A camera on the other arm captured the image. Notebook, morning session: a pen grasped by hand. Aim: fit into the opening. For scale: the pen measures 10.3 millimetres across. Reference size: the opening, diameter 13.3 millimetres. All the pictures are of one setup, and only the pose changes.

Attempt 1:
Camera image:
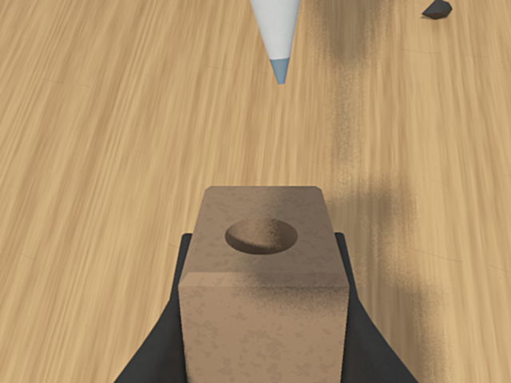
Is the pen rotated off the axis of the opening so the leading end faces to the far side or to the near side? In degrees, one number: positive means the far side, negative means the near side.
-1

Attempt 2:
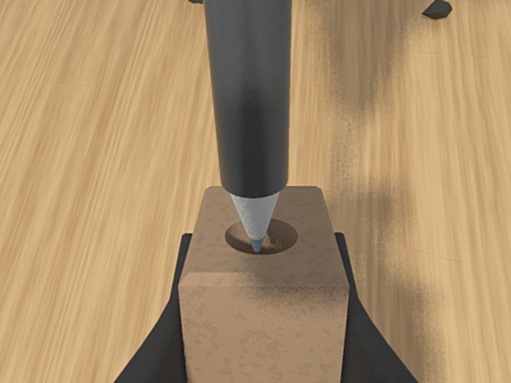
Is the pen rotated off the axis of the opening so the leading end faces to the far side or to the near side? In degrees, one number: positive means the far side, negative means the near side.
12

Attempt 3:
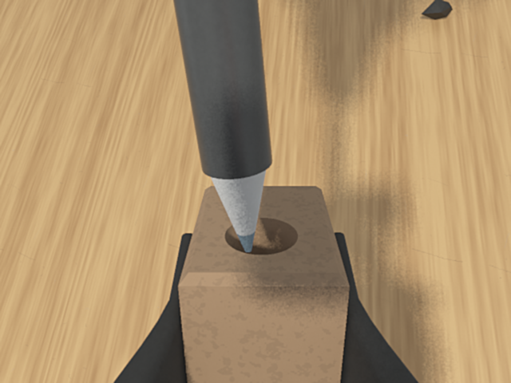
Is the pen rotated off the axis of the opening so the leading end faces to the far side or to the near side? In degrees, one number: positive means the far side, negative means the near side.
2

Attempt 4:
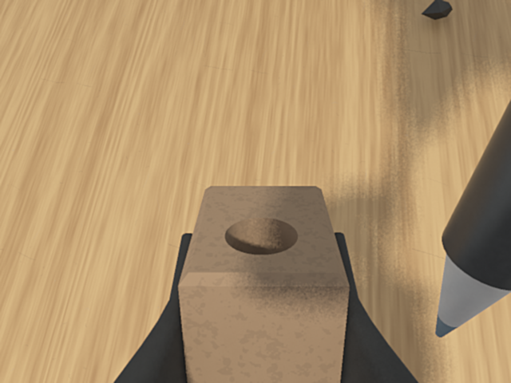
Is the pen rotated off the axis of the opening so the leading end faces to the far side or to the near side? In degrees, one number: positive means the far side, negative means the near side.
12

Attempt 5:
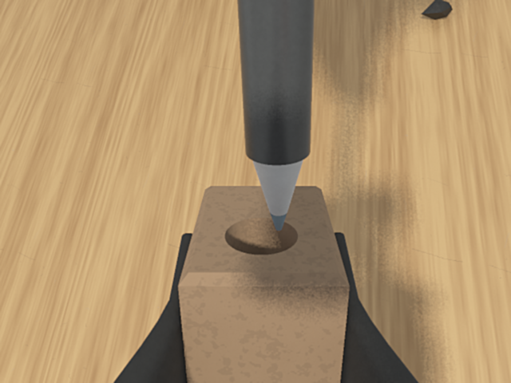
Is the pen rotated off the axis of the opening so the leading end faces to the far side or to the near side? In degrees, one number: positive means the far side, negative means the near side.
6

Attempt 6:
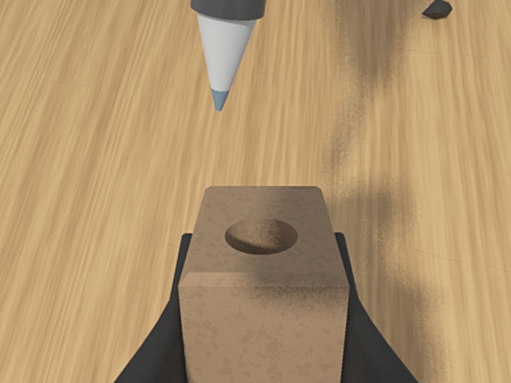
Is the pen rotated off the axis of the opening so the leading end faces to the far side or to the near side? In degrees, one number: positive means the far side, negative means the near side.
11

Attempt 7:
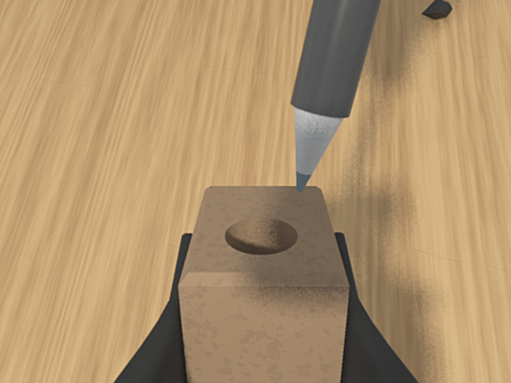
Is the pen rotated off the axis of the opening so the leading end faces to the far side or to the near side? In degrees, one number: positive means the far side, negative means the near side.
-3

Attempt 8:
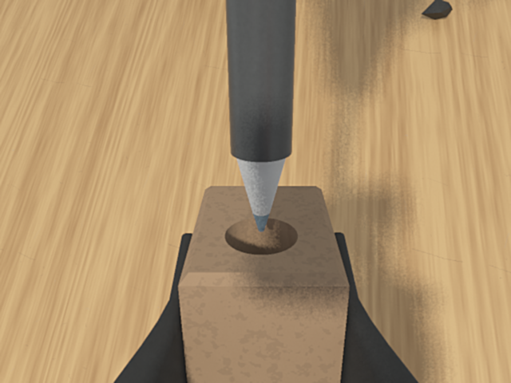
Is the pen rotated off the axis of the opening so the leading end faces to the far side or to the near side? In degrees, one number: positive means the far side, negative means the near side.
0
